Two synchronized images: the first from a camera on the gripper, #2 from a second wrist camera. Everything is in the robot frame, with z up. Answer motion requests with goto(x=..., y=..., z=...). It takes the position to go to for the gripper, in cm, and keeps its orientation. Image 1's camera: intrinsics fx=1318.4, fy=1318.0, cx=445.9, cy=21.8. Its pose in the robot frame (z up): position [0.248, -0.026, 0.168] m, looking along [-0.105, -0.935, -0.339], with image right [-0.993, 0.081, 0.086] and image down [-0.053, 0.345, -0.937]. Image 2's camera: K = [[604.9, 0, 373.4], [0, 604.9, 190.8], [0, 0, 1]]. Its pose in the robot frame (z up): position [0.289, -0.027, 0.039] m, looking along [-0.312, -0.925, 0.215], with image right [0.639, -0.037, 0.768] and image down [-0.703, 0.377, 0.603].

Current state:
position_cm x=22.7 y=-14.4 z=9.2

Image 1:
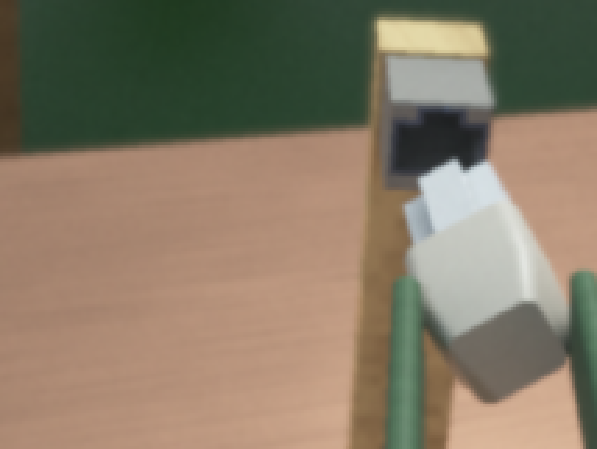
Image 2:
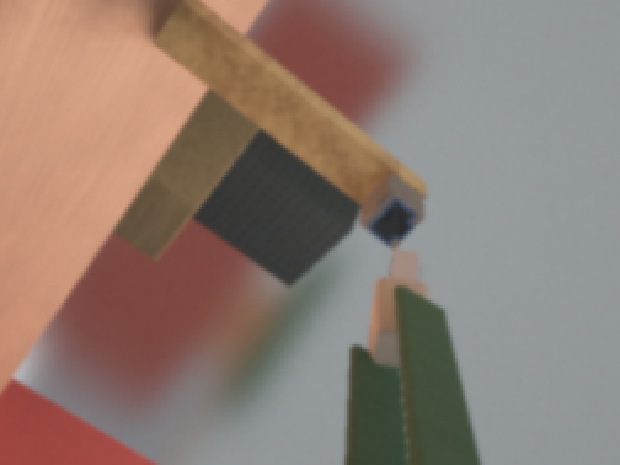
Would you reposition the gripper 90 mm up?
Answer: goto(x=22.7, y=-14.4, z=18.2)

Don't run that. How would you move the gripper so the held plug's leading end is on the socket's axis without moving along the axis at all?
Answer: goto(x=22.7, y=-14.4, z=8.8)
